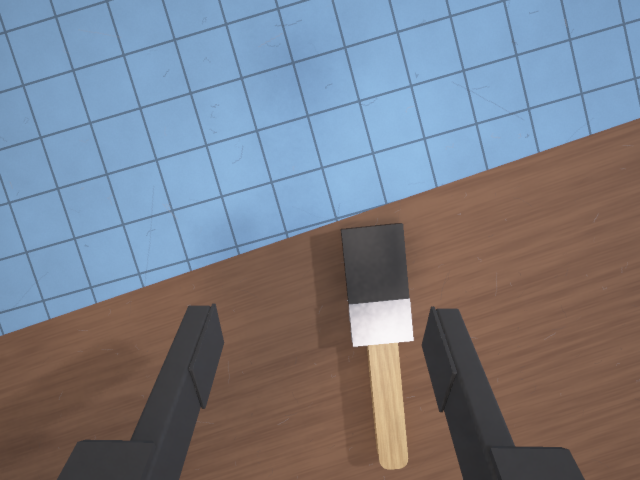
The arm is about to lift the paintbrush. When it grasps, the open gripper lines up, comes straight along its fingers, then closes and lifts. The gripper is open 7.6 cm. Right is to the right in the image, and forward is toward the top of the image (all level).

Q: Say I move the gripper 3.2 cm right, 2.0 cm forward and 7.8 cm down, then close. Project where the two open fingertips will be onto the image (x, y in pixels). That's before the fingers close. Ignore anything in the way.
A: (312, 247) and (444, 248)

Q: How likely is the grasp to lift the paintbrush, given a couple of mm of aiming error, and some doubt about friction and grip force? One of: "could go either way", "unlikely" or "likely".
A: could go either way

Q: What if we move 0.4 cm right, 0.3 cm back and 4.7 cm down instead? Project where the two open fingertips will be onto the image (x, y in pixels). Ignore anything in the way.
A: (254, 301) and (407, 302)

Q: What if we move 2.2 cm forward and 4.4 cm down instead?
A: (244, 250) and (401, 252)

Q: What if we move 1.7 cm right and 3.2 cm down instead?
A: (276, 301) and (442, 303)

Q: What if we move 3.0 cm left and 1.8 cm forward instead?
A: (138, 274) and (344, 276)
